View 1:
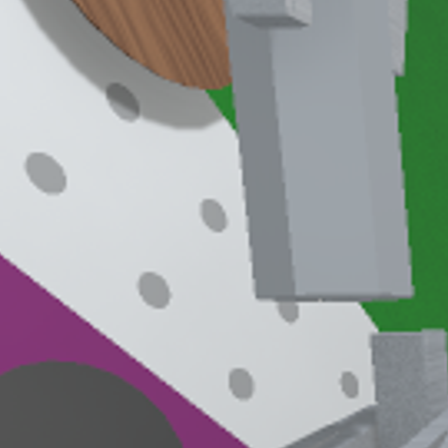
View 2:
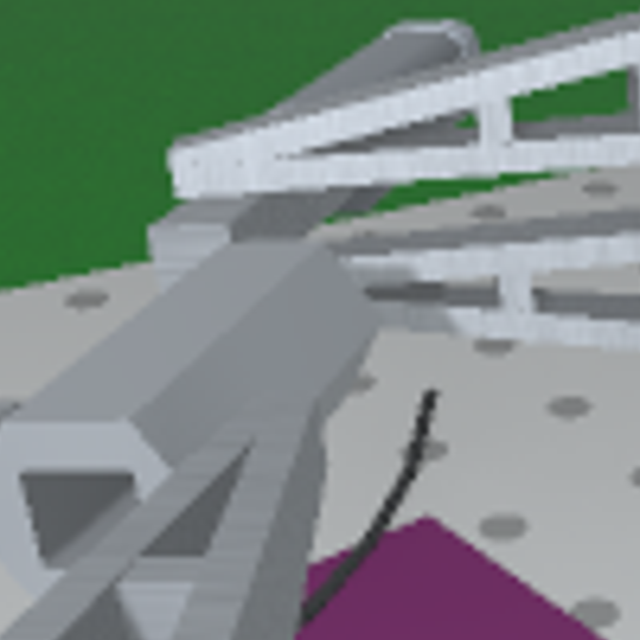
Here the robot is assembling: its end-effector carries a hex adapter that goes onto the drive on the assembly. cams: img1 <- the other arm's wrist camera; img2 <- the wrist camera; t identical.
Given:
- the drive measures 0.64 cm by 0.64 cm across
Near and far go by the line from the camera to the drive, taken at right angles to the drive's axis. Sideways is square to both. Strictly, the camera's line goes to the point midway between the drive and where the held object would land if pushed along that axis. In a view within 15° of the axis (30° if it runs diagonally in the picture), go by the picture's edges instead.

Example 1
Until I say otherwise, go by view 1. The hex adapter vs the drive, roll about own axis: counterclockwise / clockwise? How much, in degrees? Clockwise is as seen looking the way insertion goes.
clockwise, 1°
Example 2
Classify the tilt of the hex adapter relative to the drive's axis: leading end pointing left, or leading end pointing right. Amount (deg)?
0°
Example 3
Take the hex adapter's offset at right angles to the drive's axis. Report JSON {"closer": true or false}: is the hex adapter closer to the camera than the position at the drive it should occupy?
{"closer": true}
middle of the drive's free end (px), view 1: (408, 332)
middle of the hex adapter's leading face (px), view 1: (337, 299)
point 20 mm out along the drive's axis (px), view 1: (393, 157)
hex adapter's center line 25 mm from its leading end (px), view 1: (314, 59)
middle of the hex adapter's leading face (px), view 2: (290, 318)
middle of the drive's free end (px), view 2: (194, 263)
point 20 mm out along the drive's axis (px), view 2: (92, 346)
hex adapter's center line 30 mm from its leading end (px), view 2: (126, 480)
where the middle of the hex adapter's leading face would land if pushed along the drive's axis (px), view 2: (304, 303)
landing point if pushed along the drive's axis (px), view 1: (341, 336)
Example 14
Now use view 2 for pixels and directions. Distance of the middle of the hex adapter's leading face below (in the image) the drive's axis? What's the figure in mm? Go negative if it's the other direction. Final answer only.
3
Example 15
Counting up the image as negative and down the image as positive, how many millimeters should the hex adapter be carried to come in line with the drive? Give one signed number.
-3 mm
